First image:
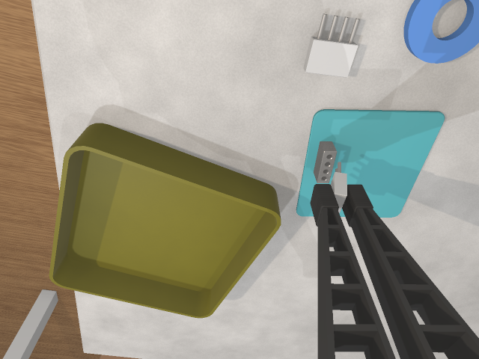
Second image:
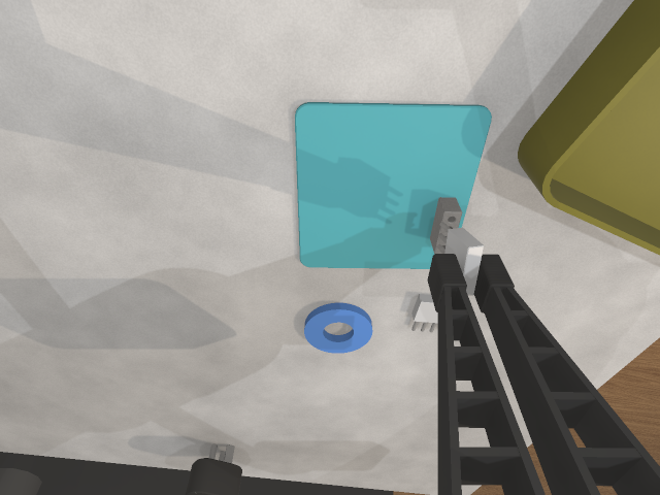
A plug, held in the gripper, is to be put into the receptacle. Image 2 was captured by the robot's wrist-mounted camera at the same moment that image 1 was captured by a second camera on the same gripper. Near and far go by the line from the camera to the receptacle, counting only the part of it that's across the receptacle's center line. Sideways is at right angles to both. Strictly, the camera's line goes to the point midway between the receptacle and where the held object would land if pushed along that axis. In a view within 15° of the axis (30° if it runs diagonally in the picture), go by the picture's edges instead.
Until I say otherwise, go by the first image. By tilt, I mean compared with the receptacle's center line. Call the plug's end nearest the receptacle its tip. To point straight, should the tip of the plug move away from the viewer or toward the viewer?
away
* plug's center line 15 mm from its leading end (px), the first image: (335, 192)
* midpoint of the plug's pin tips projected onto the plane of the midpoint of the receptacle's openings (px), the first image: (334, 168)
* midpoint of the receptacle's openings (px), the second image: (448, 234)
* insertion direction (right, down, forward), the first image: [0.00, -0.61, 0.79]
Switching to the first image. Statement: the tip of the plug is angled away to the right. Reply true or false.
true
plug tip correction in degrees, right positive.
-16
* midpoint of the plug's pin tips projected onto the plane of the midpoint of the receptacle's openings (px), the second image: (437, 234)
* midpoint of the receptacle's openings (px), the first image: (326, 168)
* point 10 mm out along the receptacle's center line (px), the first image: (331, 178)
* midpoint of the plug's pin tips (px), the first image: (336, 172)
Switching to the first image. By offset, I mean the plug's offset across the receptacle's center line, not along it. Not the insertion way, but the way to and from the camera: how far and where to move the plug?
2.1 mm closer to the camera
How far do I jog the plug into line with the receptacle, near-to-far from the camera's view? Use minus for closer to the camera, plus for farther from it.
-2.1 mm
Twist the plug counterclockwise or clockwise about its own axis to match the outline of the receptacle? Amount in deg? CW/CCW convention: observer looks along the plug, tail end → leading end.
0°
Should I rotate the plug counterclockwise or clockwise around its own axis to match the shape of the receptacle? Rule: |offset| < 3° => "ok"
ok
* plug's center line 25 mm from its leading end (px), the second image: (470, 272)
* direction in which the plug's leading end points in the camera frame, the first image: [0.22, -0.73, 0.64]
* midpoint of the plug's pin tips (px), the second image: (439, 240)
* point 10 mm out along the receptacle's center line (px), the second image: (453, 249)
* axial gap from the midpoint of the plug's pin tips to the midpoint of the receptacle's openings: 4.3 mm
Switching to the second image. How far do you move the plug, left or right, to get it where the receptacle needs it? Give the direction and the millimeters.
3.9 mm right
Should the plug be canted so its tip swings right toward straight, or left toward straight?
Right
